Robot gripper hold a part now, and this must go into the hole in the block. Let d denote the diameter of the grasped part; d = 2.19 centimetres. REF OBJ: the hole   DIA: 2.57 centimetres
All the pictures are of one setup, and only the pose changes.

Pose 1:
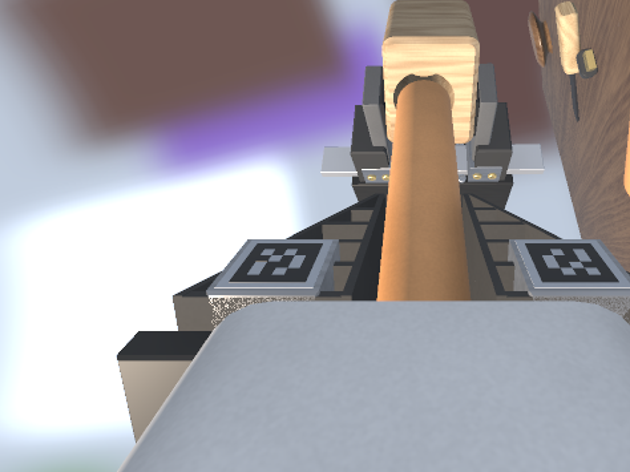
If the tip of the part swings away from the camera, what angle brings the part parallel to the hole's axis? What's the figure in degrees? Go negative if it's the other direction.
0

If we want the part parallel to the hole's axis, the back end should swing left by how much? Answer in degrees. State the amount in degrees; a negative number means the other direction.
0

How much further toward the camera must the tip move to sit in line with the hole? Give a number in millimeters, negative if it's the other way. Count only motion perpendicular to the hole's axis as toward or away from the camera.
0

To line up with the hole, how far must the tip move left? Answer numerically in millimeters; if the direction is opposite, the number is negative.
0
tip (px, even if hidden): [423, 101]

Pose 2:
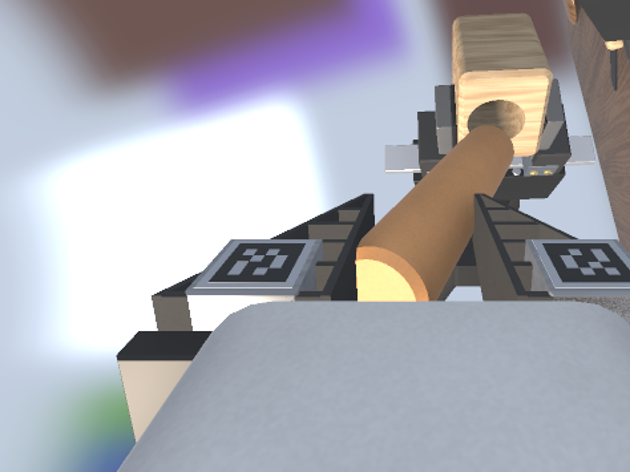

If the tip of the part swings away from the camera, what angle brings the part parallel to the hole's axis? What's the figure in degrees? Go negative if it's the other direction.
-30

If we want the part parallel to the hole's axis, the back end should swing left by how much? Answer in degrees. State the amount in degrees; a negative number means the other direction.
-15

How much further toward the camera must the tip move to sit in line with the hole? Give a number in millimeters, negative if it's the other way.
+1

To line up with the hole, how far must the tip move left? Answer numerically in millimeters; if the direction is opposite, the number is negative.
-5
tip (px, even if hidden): [488, 149]

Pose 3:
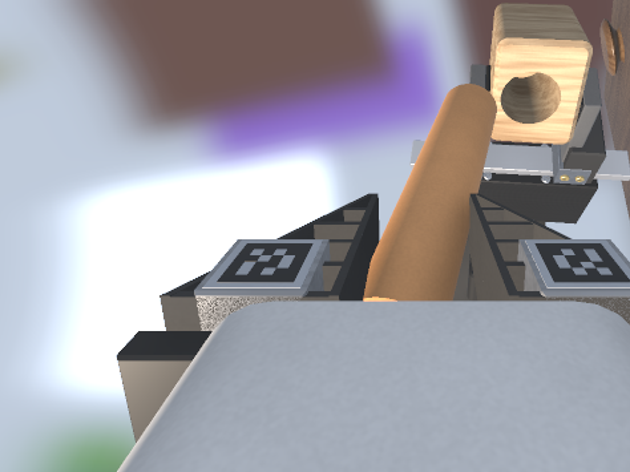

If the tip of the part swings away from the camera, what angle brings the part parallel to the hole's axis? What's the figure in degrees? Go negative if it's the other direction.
-2

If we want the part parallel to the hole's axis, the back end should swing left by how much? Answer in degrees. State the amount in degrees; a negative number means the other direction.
-8

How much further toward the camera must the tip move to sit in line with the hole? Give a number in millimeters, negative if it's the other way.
-7

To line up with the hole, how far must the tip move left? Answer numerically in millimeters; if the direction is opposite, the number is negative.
-25
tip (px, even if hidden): [470, 106]
